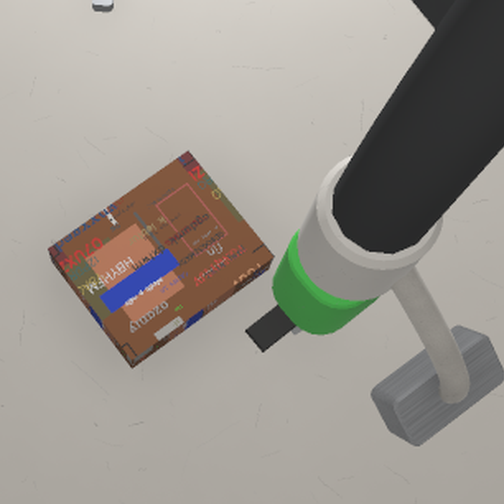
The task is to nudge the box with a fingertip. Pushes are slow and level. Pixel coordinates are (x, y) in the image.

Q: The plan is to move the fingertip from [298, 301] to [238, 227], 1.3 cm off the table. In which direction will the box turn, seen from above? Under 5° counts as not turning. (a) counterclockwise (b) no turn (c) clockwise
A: a
